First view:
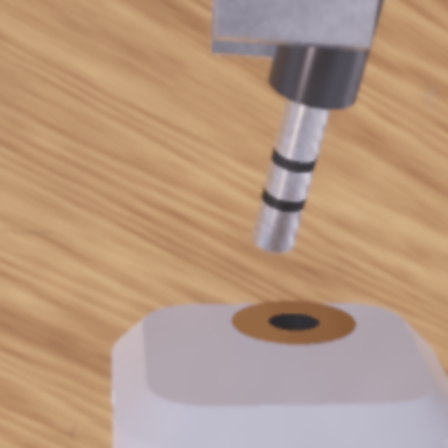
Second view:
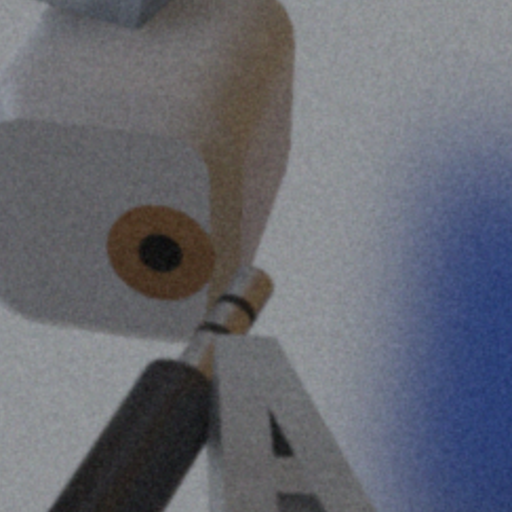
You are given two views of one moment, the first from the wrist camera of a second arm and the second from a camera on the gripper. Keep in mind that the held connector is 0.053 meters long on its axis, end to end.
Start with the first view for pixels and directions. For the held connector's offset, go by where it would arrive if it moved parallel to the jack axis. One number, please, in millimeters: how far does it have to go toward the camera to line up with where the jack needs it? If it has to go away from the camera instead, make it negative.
+8.7 mm

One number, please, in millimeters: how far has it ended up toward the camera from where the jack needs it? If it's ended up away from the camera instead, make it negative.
-8.7 mm

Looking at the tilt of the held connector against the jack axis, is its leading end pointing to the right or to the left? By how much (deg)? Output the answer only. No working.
Left, 11.5 degrees

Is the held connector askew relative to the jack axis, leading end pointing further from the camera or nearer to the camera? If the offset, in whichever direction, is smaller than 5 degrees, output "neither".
Further

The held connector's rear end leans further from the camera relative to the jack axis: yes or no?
No
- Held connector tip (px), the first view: (271,246)
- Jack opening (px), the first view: (293,322)
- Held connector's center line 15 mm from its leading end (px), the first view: (315,76)
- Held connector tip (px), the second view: (257,278)
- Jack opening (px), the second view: (160,253)
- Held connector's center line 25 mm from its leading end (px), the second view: (116,496)
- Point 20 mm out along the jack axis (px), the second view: (97,391)
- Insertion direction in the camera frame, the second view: [0.28, -0.48, 0.83]
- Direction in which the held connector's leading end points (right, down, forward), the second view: [0.48, -0.58, 0.66]
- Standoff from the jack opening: 3.2 mm
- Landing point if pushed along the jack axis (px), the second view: (264,257)
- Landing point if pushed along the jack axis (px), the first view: (270,283)

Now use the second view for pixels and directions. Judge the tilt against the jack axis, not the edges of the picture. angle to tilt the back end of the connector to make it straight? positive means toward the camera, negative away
+13.7°

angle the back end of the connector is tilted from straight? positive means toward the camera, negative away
-13.7°
